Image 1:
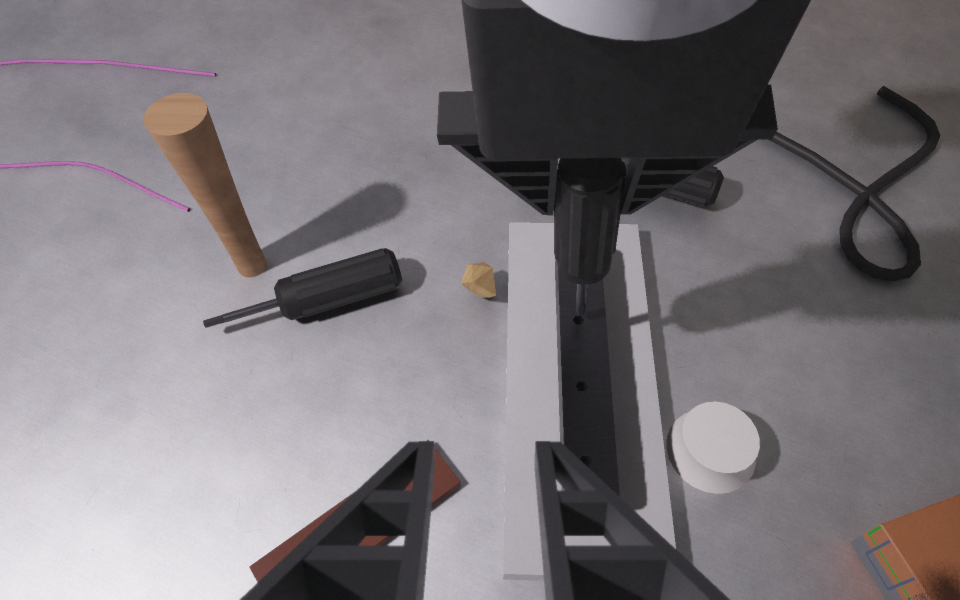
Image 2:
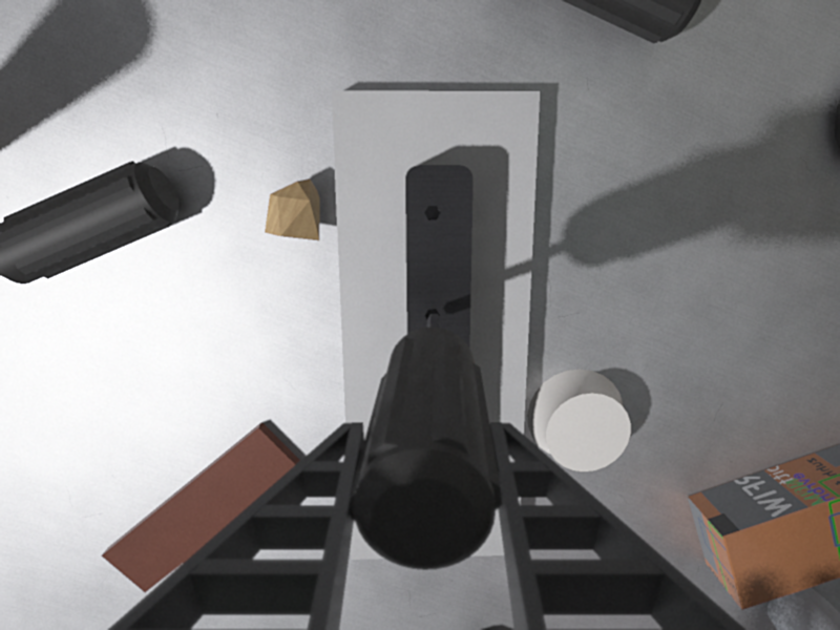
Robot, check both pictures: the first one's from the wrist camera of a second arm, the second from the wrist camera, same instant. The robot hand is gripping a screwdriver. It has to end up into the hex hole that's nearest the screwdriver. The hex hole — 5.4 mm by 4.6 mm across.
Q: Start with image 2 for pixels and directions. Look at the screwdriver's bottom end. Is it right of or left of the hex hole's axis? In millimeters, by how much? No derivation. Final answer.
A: 0.3 mm right
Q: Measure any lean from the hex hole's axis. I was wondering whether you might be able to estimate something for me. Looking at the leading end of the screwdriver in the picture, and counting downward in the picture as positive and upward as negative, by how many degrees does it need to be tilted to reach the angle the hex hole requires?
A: +2°
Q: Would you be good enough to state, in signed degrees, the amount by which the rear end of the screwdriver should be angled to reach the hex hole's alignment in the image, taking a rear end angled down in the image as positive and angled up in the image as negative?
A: -2°
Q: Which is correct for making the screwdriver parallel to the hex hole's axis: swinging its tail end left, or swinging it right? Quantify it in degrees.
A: 4° right
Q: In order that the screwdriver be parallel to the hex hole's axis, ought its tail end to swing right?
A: yes
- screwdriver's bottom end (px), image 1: (580, 311)
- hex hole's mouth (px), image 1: (578, 320)
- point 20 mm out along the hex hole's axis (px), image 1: (582, 296)
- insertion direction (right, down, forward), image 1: [0.02, 0.55, 0.83]
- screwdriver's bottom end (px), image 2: (434, 319)
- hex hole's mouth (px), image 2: (432, 315)
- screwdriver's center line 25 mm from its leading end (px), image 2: (432, 346)
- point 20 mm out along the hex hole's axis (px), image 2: (435, 332)
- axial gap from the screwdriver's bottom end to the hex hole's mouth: 6.5 mm
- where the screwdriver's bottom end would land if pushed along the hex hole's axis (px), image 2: (433, 314)
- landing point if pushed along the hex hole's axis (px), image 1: (579, 319)
